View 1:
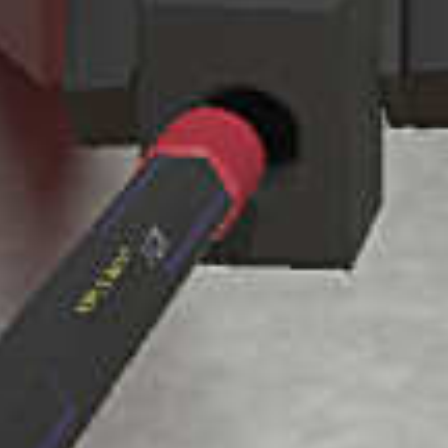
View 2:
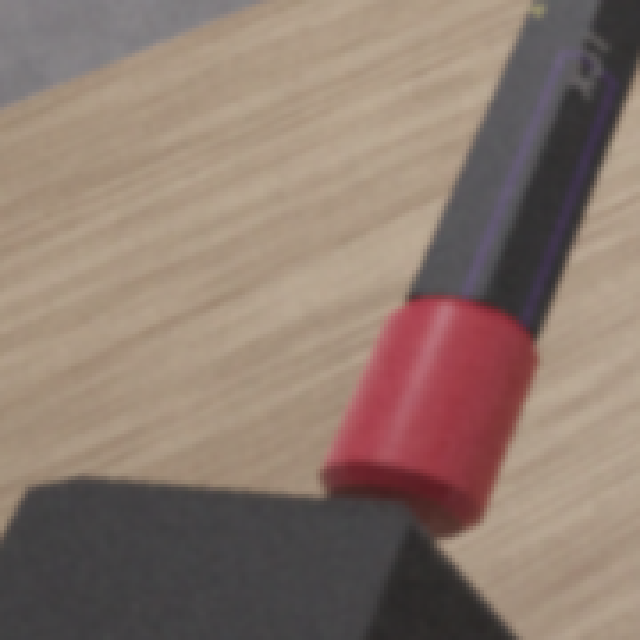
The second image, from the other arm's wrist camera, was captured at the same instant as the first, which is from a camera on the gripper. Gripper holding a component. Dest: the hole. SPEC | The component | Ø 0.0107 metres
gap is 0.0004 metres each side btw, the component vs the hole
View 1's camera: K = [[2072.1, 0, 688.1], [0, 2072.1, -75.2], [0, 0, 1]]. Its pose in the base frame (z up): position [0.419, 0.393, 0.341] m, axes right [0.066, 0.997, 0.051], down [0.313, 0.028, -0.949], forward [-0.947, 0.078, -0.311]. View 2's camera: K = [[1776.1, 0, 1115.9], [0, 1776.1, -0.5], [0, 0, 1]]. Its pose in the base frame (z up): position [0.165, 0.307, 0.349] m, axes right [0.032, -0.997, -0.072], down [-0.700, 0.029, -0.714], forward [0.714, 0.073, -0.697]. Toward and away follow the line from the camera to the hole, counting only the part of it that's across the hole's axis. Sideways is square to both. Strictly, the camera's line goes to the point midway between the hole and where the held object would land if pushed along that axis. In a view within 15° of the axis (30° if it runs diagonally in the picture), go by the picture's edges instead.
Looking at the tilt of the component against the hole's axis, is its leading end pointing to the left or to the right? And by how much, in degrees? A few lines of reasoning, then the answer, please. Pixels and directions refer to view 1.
Leading end at (214, 154)
50 mm back along its center line: (60, 362)
If it were straight, that would be at (60, 362)
The difference has a component of 0.0 px to the right
At about 12.53 px/mm, that's 0.0 / 12.53 = 0.0 mm
Its back end leans asin(0.0 / 50) = 0° that way
=> 0 degrees

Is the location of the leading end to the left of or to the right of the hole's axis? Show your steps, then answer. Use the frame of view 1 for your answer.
Leading end at (214, 154), hole at (243, 142)
Gap along the axis ≈ 5.2 mm
Pushed straight in, it lands at (226, 138)
Its miss has a component of 17.0 px to the left
Scale that way ≈ 9.45 px/mm
Offset = 17.0 / 9.45 = 1.8 mm
=> left

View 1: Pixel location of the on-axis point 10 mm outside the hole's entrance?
(220, 174)

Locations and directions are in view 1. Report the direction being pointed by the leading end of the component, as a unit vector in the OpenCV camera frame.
[0.02, -0.22, 0.98]

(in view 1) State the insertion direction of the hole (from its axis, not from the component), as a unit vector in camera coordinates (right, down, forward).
[0.02, -0.22, 0.98]

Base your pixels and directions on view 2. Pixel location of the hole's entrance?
(340, 591)

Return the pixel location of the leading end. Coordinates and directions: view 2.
(396, 512)

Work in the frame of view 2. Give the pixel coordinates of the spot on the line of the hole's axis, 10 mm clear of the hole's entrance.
(399, 444)

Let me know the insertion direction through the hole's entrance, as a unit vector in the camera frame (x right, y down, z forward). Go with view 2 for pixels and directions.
[-0.12, 0.76, -0.64]

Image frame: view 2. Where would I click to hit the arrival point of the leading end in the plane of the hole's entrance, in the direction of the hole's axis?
(364, 591)

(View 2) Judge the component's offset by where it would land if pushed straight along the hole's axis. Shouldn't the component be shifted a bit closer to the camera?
No

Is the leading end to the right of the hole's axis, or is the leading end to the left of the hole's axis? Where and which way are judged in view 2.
right
